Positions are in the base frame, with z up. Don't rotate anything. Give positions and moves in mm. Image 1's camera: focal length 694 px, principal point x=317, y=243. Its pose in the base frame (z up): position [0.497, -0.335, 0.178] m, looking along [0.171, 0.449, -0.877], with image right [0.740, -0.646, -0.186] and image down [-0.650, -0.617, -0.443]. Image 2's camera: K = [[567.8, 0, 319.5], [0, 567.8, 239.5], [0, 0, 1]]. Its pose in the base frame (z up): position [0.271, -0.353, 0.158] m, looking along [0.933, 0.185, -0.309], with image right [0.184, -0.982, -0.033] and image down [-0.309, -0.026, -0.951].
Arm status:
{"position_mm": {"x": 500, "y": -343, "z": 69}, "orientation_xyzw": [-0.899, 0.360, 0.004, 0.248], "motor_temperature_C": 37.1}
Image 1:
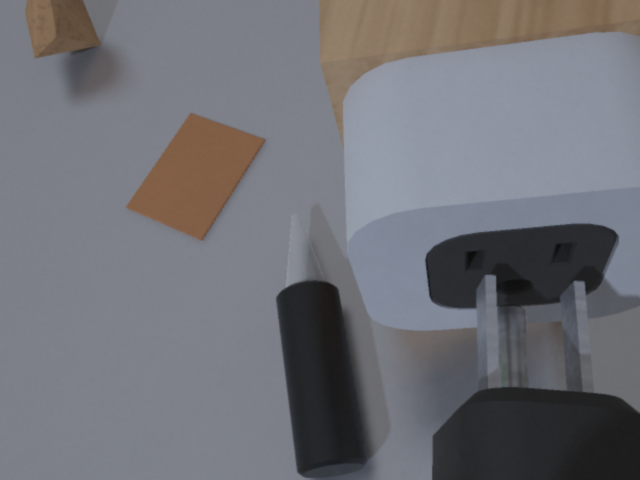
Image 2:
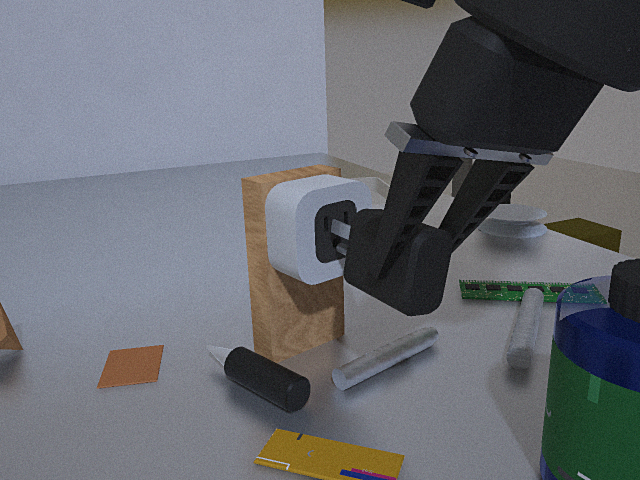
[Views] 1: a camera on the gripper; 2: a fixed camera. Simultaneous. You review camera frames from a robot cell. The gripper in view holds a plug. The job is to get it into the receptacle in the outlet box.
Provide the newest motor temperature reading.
37.1 C

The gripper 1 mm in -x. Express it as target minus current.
{"x": -1, "y": 0, "z": 0}
